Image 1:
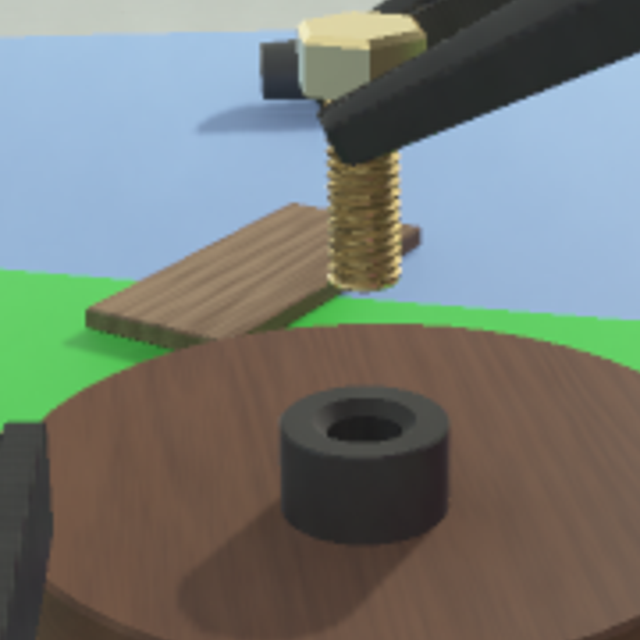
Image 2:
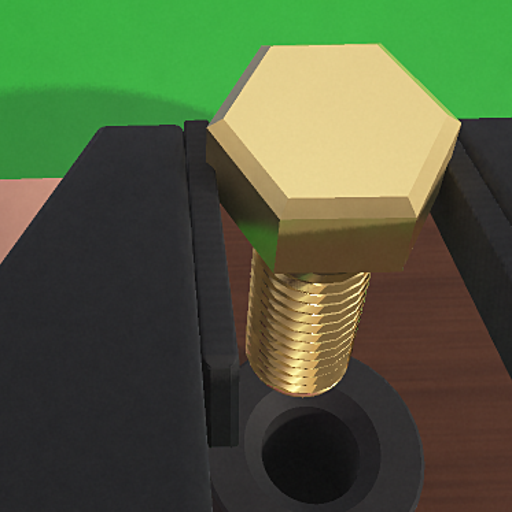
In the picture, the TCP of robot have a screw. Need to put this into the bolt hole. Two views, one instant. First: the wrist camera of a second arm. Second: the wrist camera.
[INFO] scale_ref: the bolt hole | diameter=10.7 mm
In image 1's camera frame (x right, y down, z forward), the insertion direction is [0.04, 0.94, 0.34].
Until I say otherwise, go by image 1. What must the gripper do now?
Move the screw 3 mm farther from the camera. Then slide it straight in.
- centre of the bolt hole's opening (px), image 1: (364, 419)
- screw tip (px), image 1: (364, 280)
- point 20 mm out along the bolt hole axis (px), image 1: (363, 286)
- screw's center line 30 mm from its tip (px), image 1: (361, 61)
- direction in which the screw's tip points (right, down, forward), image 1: [0.04, 0.94, 0.34]
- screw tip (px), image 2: (297, 349)
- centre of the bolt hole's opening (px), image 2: (312, 446)
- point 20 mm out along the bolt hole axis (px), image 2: (330, 361)
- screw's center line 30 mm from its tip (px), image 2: (328, 157)
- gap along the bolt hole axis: 22 mm
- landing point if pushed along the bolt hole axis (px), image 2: (281, 445)
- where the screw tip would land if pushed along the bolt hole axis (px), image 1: (366, 430)
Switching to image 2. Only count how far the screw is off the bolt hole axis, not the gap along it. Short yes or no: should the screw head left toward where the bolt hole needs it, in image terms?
No
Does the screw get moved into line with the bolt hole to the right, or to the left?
right
